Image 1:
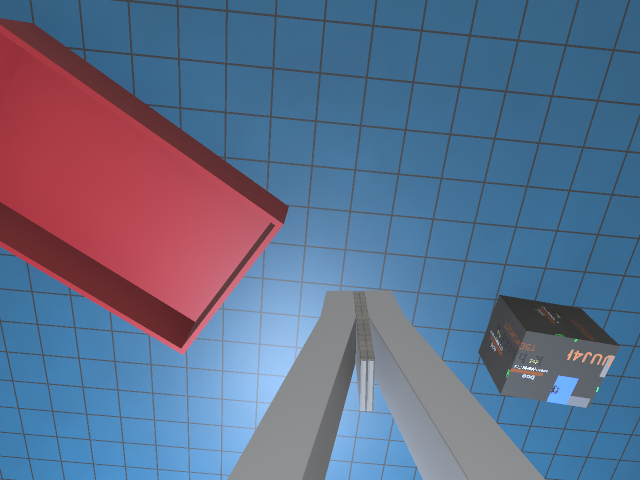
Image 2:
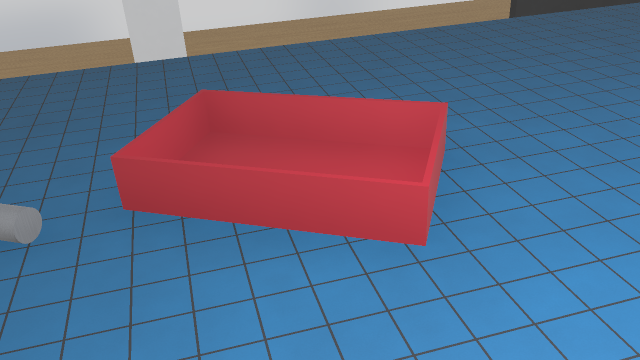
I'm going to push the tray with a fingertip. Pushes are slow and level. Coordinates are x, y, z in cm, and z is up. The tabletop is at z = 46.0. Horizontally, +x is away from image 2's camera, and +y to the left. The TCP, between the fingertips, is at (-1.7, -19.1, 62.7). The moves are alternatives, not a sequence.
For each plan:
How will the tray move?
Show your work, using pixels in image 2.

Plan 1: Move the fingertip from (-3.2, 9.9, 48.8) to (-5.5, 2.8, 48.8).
Center of mass: (294, 163)
Path: (116, 127) to (201, 134)
The line of the push goes through the center of mass.
That leaves almost no lever to turn it.
Answer: It slides along with almost no turn.

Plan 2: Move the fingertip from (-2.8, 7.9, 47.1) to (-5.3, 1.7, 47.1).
Center of mass: (294, 163)
Path: (147, 143) to (219, 153)
The line of the push goes through the center of mass.
That leaves almost no lever to turn it.
Answer: It slides along with almost no turn.

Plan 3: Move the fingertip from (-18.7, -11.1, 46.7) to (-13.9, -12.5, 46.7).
Center of mass: (294, 163)
Path: (414, 257) to (424, 210)
Looking along the push, its line passes 9.8 cm right of the center of mass.
Pushing on the right turns it counterclockwise.
Answer: It slides, and turns counterclockwise by about 15° (seen from above).
